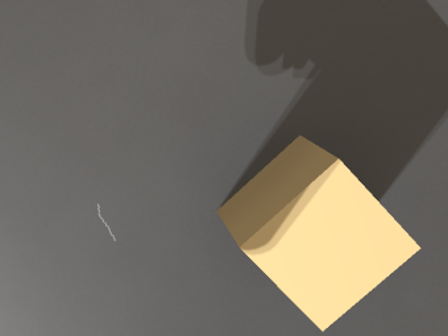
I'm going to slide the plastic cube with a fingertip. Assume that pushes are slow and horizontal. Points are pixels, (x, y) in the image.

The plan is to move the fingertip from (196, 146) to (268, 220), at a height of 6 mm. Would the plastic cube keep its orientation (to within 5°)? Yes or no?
No
